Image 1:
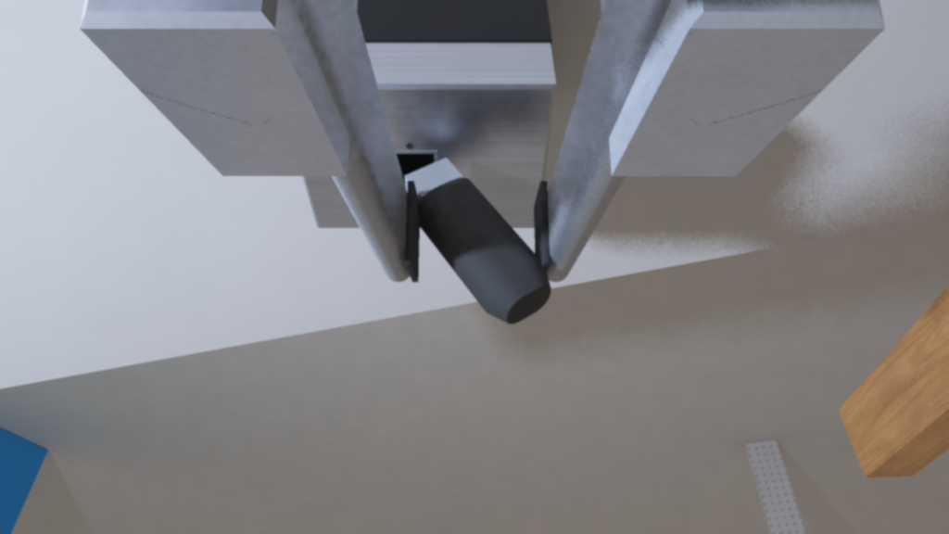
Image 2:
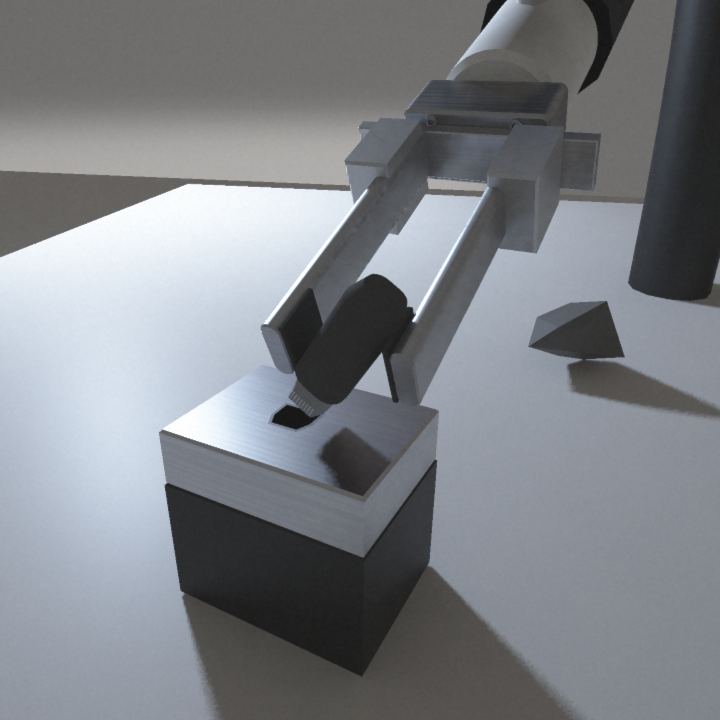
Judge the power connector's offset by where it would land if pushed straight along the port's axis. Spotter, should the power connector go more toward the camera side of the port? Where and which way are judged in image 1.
No
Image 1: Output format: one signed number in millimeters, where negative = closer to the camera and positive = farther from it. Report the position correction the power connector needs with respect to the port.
2.6
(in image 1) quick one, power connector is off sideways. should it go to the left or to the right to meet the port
to the left
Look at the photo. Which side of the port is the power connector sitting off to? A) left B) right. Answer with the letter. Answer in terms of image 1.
B
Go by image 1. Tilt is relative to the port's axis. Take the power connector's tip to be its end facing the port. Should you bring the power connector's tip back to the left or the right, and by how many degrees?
The right, 33°
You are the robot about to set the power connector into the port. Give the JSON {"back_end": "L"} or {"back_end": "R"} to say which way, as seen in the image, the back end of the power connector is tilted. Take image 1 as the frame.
{"back_end": "R"}
